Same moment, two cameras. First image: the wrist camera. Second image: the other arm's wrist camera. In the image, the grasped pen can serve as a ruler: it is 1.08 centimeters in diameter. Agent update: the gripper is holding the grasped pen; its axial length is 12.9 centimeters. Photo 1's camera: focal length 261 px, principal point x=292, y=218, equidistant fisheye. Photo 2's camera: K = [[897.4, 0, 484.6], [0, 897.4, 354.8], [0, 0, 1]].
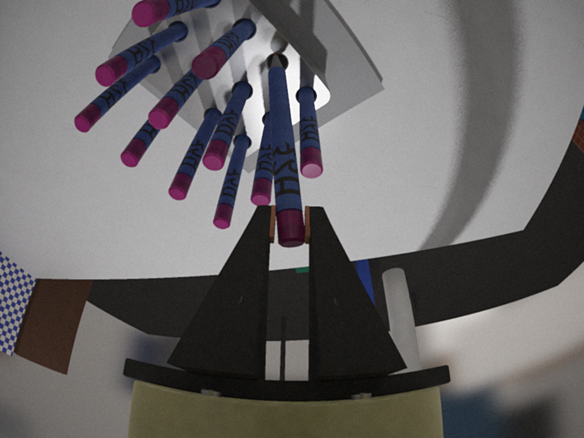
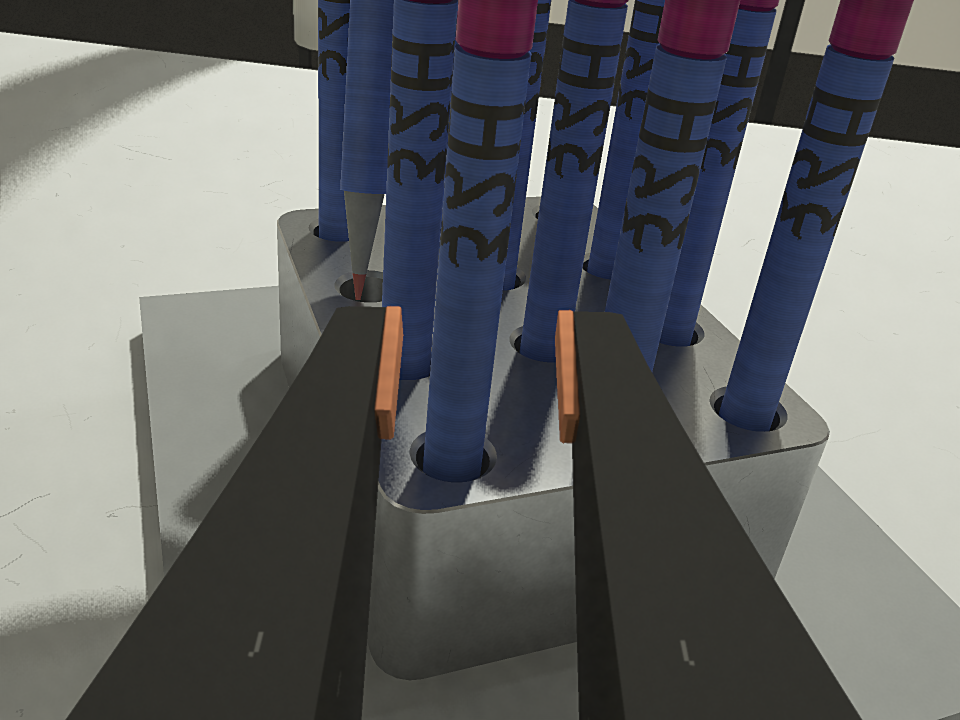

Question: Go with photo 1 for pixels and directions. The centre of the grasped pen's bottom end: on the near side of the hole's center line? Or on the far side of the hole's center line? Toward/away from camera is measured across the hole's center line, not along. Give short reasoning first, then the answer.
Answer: Photo 1: leading end at x=275, y=52, hole at x=276, y=63
Photo 2: leading end at x=357, y=299, hole at x=368, y=285
Let g be the gap along the axis, d the offset away from photo 1's camera, and s the offset to the right in photo 1
s ≈ -2.9 mm
In photo 1 it looks -7.0 mm out along the axis: 0.29 g + 0.96 d + 0.03 s = -7.0
In photo 2 it looks -3.3 mm out along the axis: 0.88 g + 0.37 d + 0.3 s = -3.3
Solving: g = 0.3 mm, d = -7.3 mm
Answer: Near side
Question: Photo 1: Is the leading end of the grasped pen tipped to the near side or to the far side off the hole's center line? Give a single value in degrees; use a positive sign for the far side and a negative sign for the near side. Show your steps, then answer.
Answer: If it were straight, the grasped pen would be seen about 15° from end-on
It's seen about 31° from end-on
Its rear end leans 31 - 15 = 16° to the far side, so its leading end points to the near side
Answer: -16
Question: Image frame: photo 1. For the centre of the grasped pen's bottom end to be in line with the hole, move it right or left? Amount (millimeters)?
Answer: 2.9 mm right
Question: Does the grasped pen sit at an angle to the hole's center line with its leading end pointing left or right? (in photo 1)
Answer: Left
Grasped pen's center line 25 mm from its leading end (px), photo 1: x=277, y=73
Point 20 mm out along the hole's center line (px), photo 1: x=274, y=72
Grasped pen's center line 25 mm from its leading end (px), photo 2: x=364, y=191
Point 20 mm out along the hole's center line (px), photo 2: x=370, y=208
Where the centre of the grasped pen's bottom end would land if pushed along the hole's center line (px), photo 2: x=357, y=300
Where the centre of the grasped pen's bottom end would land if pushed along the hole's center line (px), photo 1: x=275, y=52
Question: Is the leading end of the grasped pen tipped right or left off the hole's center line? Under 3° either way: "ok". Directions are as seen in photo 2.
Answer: ok
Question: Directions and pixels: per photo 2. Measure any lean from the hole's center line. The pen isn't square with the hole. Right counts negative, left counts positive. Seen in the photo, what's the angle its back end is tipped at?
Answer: -2°
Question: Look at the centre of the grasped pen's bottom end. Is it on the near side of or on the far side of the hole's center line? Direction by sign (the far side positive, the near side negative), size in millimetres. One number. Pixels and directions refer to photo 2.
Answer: -7.5
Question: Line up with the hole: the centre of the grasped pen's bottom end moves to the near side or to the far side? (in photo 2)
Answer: Far side
